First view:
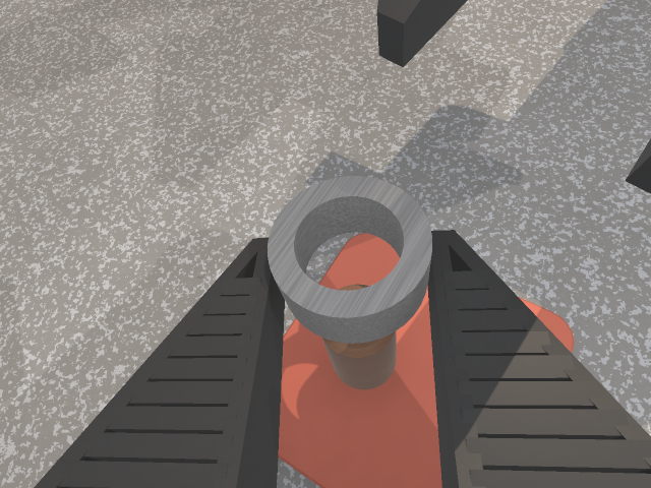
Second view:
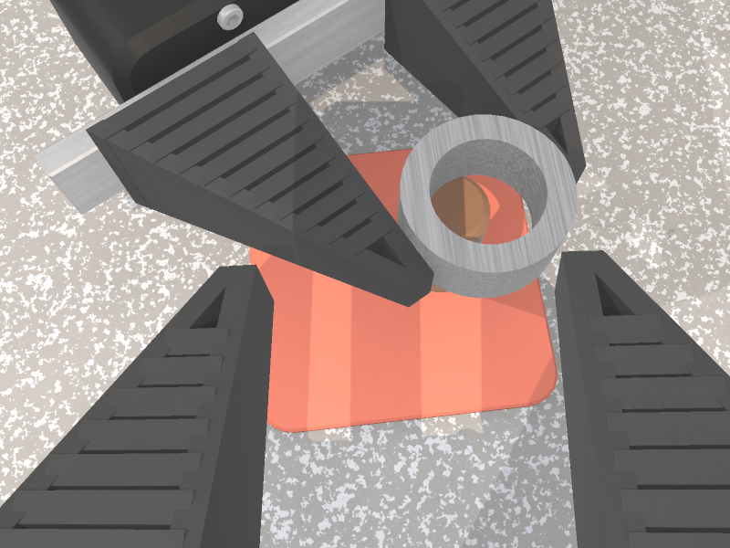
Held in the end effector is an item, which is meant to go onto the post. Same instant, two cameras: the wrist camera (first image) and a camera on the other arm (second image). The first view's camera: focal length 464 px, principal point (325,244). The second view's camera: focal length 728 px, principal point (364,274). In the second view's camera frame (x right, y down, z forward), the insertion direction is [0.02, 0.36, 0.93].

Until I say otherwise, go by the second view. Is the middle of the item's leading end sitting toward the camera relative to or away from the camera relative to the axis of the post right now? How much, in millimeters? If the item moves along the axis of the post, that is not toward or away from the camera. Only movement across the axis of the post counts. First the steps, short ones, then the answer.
The second view: bottom at (478,222), post at (449,206)
The first view: bottom at (353,273), post at (356,316)
Let g be the gap along the axis, d the offset away from the second view's camera, and s the offset to the right in the second view
s ≈ 6.1 mm
In the second view it looks -2.0 mm out along the axis: 0.45 g + 0.89 d - 0.04 s = -2.0
In the first view it looks 9.0 mm out along the axis: 0.38 g - 0.45 d + 0.81 s = 9.0
Solving: g = 5.2 mm, d = -4.6 mm
Answer: 4.6 mm toward
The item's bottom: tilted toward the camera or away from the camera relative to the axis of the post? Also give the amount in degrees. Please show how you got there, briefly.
If it were straight, the item would be seen about 26° from end-on
It's seen about 26° from end-on
Its rear end leans 26 - 26 = 0°
Answer: 0°
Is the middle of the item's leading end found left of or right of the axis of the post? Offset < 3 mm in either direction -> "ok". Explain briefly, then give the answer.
Bottom at (478,222), post at (449,206)
Gap along the axis ≈ 5.2 mm
Pushed straight on, it lands at (474,233)
Its miss has a component of 31.0 px right
Scale that way ≈ 5.07 px/mm
Offset = 31.0 / 5.07 = 6.1 mm
Answer: Right
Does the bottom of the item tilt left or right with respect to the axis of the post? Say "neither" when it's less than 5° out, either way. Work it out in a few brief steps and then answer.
Bottom at (478,222)
10 mm back along its center line: (485,198)
If it were straight, that would be at (485,198)
The difference has a component of 0.3 px right
At about 5.68 px/mm, that's 0.3 / 5.68 = 0.1 mm
Its rear end leans asin(0.1 / 10) = 1° that way, so its bottom points left
Answer: neither
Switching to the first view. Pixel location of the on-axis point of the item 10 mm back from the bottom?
(349,249)
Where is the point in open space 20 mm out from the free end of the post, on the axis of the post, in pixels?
(348,273)
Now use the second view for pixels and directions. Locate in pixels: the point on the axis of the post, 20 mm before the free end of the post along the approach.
(460,155)
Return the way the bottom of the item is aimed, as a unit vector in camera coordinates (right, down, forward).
[0.01, 0.36, 0.93]
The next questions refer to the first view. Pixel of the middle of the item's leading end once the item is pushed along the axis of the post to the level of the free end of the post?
(355,284)
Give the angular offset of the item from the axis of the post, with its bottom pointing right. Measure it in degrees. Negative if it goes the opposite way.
0
